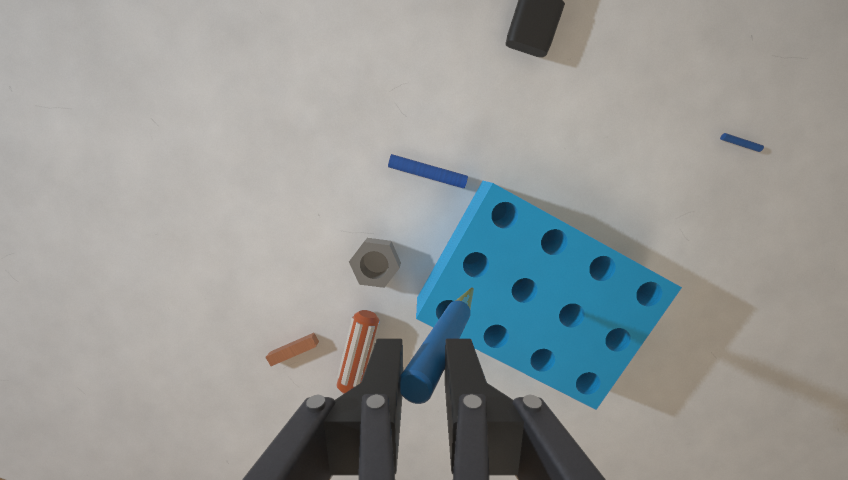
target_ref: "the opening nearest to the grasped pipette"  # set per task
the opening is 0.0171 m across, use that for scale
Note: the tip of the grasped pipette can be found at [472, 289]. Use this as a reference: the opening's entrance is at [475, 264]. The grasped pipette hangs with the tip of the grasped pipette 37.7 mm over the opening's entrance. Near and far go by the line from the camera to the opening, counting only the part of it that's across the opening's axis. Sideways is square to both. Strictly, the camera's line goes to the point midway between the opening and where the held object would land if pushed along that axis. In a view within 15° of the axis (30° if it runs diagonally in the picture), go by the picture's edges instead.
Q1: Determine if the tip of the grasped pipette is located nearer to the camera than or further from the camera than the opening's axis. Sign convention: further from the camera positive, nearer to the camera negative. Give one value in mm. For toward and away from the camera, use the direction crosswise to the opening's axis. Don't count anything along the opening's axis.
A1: 1
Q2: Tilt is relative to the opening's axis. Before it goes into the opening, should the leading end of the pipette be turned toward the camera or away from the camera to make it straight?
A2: toward
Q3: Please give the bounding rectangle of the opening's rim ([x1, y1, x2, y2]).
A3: [462, 252, 488, 277]
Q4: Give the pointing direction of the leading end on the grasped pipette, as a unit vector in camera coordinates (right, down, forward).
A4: [0.29, -0.17, 0.94]
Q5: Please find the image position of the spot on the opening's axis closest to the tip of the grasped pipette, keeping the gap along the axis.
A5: [485, 282]
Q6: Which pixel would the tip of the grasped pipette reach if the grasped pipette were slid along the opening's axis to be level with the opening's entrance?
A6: [465, 270]
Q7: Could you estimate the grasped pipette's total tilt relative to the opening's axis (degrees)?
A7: 17
